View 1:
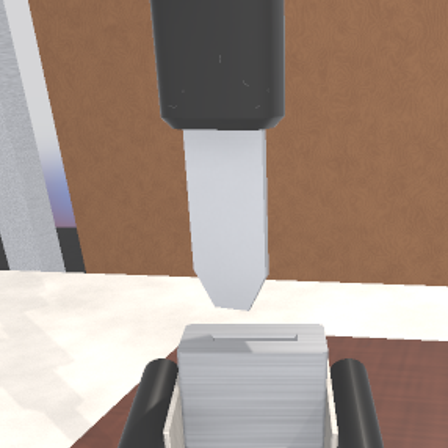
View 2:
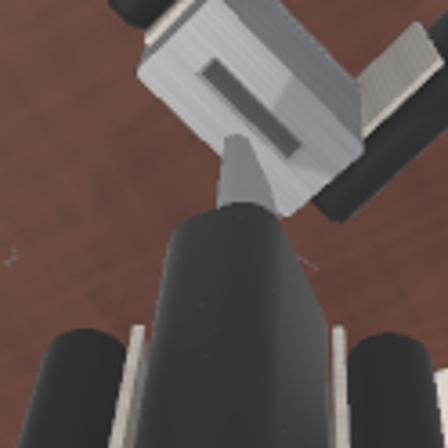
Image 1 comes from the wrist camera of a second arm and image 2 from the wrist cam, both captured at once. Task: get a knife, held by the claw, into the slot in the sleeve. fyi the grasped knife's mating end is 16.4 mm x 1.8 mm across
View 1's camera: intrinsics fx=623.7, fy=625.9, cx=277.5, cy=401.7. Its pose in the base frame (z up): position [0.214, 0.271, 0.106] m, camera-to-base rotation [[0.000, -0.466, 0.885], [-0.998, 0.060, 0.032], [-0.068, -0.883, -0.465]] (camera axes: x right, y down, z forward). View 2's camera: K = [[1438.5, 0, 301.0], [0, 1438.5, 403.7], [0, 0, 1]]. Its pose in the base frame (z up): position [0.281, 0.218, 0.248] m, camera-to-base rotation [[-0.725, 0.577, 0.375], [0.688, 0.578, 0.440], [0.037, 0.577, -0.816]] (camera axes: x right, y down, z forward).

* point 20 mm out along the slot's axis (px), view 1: (251, 243)
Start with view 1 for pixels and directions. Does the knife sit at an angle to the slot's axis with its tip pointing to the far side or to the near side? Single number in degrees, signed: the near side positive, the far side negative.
-0.1
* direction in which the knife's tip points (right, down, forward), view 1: [0.01, 0.88, 0.47]
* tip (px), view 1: (232, 308)
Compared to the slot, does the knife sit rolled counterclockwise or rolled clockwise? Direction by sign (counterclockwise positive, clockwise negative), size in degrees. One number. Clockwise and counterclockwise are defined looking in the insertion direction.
-21.3
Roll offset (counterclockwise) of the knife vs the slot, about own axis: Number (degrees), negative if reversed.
-21.3
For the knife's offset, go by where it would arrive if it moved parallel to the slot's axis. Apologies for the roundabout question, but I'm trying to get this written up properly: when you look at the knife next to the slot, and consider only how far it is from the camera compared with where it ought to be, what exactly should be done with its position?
Move it closer to the camera
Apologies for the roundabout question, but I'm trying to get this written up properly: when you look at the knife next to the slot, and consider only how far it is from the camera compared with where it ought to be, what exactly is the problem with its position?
It's too far from the camera
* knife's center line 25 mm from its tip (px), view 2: (251, 243)
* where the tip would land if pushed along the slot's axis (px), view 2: (257, 148)
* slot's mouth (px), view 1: (253, 337)
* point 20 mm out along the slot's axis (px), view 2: (245, 168)
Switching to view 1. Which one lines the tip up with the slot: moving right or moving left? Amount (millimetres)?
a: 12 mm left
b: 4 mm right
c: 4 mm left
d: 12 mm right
b
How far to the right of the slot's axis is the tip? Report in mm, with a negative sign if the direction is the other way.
-4
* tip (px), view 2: (256, 163)
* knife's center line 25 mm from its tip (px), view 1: (226, 185)
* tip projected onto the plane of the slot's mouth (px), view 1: (233, 331)
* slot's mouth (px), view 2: (252, 111)
